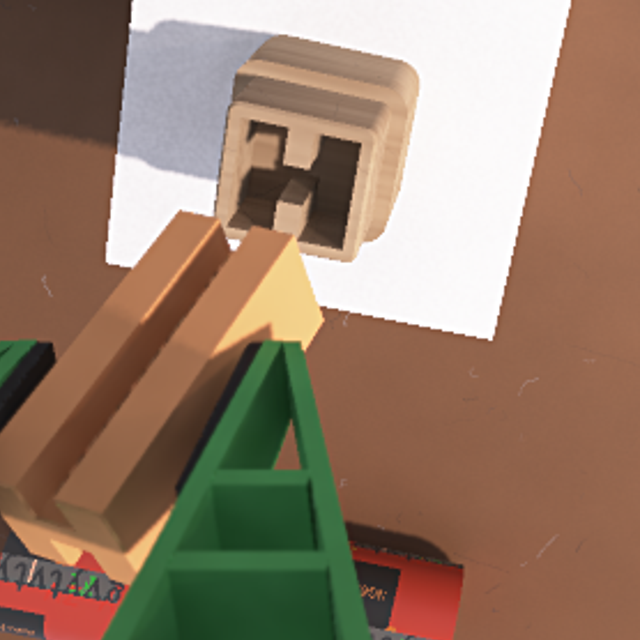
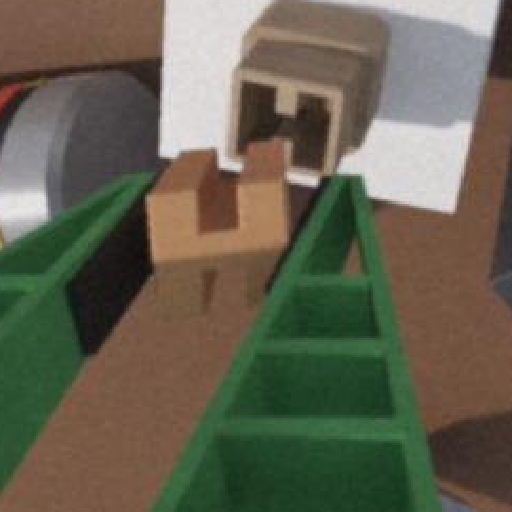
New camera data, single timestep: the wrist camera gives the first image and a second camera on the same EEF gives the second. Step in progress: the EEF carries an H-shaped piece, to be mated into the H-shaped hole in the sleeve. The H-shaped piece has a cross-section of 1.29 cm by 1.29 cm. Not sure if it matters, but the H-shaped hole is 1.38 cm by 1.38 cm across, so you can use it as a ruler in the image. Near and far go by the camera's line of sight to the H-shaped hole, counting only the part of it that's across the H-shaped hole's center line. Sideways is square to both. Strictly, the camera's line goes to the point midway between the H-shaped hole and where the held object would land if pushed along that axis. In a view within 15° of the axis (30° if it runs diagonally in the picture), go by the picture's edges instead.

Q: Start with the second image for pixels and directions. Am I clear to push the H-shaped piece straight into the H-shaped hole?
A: No. Swing the H-shaped piece's tail end 3 deg left and 31 deg away from the camera, pivoting on its tip. Roll it 13 deg clockwise, as seen from its tail end. Move the H-shaped piece 1 mm right and 1 mm away from the camera. Then guide it straight in.
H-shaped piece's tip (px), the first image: (254, 264)
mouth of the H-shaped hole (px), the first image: (292, 185)
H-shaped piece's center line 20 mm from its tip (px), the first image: (138, 428)
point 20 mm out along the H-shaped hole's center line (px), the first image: (246, 260)
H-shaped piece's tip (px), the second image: (237, 192)
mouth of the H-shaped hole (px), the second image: (283, 127)
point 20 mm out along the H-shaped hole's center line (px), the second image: (236, 206)
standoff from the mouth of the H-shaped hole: 18 mm
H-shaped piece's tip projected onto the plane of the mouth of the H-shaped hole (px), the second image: (280, 120)
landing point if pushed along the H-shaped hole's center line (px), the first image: (295, 195)
